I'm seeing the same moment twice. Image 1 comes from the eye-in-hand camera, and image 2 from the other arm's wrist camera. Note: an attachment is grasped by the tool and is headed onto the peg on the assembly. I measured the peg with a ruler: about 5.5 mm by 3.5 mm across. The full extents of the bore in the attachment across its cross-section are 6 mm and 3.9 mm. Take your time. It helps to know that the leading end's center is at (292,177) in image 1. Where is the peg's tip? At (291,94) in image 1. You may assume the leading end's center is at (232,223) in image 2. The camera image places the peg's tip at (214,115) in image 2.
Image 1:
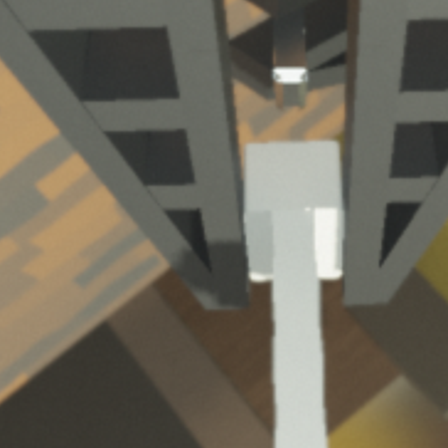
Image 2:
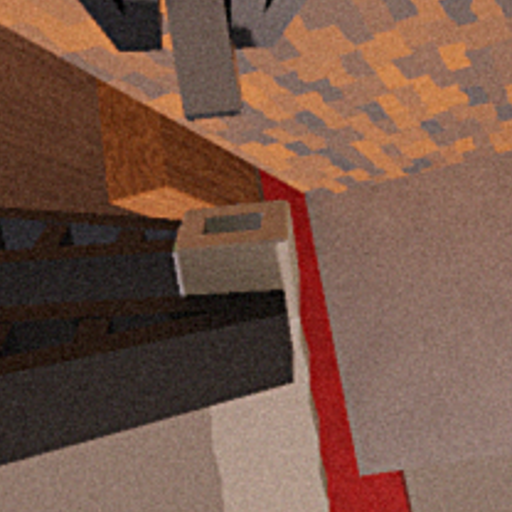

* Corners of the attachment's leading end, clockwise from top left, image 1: (243,141), (339,138), (336,210), (250,212)
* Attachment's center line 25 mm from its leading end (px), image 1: (299,401)
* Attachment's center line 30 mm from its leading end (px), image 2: (273,477)
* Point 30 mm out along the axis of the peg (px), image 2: (257,383)
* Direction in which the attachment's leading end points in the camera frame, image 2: [-0.15, -0.96, -0.22]
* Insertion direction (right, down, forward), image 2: [-0.15, -0.96, -0.22]
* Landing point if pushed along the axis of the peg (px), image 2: (215,114)
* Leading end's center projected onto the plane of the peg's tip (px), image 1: (289,94)
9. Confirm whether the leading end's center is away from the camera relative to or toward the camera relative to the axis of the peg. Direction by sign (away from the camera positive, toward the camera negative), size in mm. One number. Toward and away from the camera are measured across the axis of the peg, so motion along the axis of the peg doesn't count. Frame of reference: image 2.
0
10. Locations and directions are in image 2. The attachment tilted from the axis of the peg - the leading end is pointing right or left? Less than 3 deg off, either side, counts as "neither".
neither
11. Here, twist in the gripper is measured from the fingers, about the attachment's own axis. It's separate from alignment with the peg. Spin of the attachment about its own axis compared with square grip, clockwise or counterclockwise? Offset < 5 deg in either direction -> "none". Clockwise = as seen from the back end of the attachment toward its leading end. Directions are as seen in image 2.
none
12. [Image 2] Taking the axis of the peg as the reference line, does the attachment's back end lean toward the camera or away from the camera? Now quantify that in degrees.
0 deg
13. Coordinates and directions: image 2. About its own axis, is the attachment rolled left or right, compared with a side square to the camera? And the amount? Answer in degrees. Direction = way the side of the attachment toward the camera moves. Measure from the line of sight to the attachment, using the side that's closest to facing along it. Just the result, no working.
Left, 9 deg
